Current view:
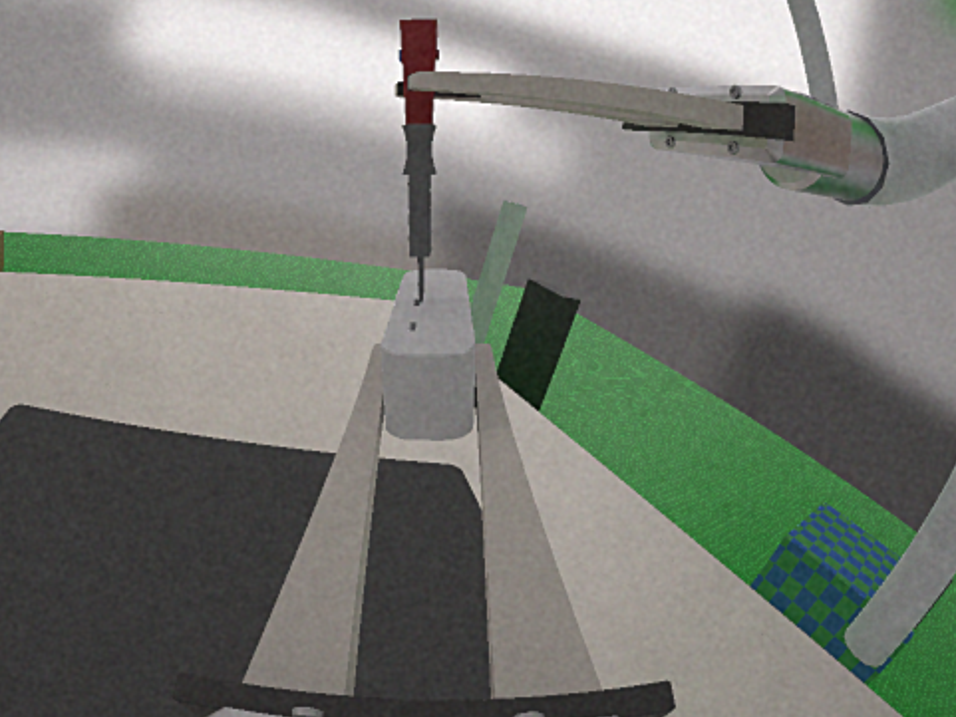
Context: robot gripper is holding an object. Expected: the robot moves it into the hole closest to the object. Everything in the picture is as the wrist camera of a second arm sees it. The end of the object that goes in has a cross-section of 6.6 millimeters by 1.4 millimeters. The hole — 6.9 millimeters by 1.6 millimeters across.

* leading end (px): [421, 301]
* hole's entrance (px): [417, 301]
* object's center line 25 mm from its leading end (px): [420, 218]
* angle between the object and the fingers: 90°
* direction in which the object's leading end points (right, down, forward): [0.00, 0.92, 0.39]
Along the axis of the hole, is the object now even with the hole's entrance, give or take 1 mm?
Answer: yes
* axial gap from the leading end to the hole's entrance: 0.1 mm
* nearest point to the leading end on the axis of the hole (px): [417, 301]
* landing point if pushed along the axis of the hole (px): [421, 301]
